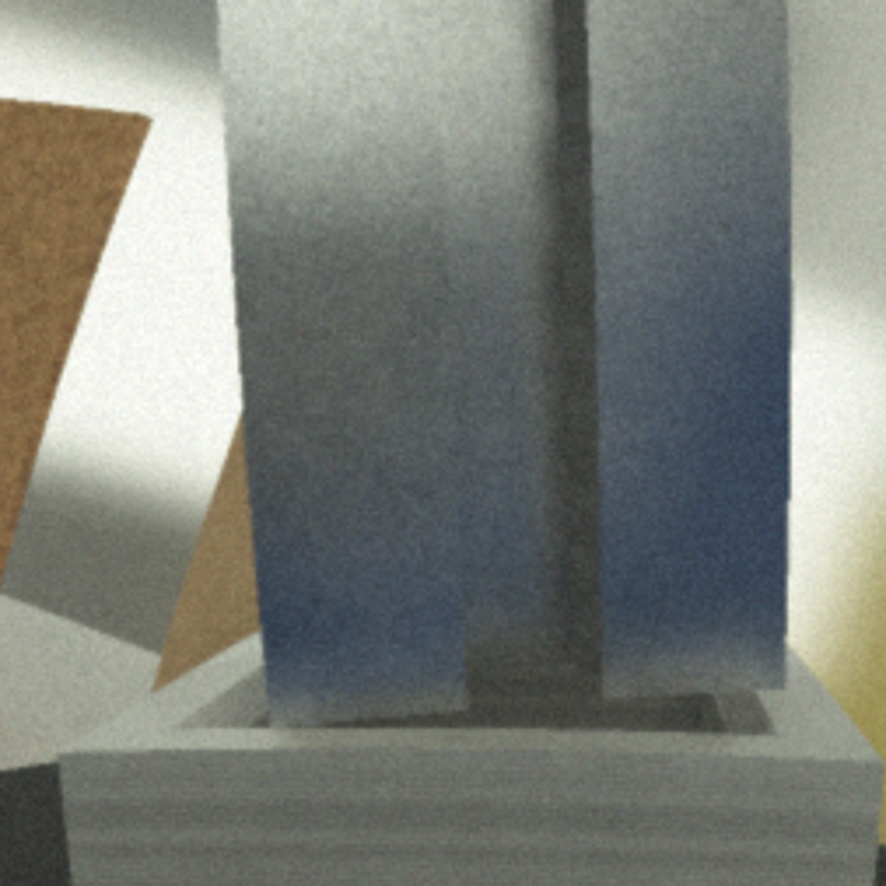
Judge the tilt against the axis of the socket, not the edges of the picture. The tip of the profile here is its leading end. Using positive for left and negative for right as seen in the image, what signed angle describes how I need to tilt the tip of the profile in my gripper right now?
2°
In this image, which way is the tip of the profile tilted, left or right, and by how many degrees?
Right, 2 degrees
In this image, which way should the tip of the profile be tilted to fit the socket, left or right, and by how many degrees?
Left, 2 degrees
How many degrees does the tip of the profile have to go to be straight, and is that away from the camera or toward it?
5°, toward the camera
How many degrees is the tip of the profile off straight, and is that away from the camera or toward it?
5°, away from the camera
